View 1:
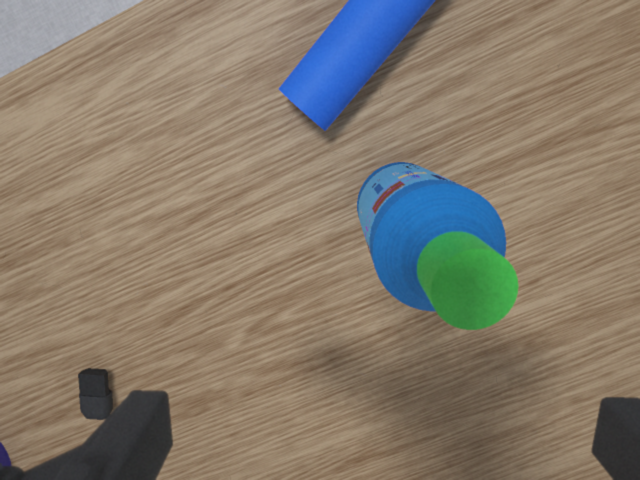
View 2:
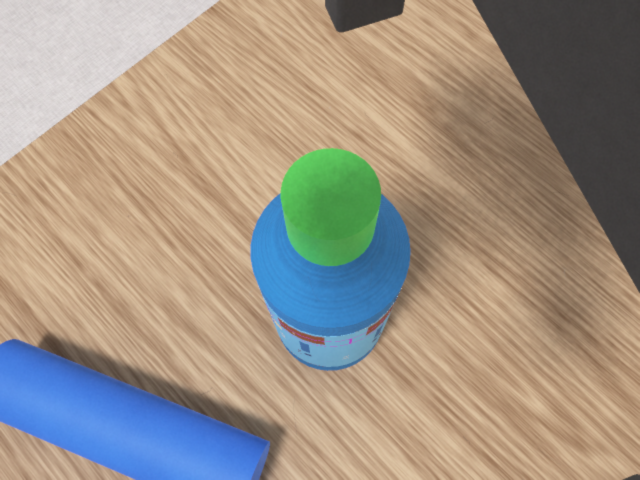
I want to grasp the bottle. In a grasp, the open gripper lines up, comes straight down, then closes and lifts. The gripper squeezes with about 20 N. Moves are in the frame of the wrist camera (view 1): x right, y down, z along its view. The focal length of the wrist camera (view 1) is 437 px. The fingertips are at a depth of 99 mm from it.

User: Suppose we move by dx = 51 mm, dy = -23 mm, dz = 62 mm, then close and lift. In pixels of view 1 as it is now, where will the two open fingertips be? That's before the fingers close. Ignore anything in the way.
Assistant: [366, 287] and [628, 290]

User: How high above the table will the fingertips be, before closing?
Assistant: 136 mm

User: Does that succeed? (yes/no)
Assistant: yes

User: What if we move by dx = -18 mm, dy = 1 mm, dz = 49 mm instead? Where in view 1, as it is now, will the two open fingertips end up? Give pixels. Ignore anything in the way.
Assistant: [168, 361] and [450, 365]

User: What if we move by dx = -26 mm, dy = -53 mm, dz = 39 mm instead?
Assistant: [132, 203] and [434, 205]
